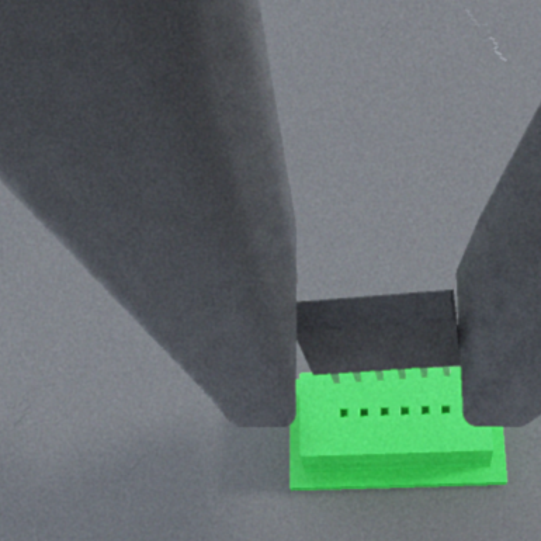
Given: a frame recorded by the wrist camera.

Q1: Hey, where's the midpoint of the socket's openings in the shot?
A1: (394, 410)

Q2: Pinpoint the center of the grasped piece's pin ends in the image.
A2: (391, 377)

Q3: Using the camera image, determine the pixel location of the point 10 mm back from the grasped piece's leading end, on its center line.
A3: (382, 343)

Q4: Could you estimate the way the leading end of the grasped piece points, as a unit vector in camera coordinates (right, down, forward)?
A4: [0.18, 0.40, 0.90]

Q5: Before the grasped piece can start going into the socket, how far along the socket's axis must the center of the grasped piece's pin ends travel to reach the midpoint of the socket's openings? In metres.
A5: 0.0115 m

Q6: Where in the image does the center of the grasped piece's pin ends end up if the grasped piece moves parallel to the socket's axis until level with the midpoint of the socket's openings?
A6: (393, 410)

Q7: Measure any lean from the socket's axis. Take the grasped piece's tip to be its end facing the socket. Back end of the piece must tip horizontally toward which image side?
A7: Right

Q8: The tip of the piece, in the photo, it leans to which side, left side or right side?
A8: right
